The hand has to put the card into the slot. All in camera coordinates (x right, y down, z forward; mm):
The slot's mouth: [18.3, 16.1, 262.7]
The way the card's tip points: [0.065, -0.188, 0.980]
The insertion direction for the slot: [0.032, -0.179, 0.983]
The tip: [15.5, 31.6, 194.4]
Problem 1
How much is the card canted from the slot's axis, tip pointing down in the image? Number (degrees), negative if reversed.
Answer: -1

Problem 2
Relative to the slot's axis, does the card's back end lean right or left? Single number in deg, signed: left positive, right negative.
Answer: +2

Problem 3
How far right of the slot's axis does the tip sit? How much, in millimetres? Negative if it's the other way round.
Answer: -0.6
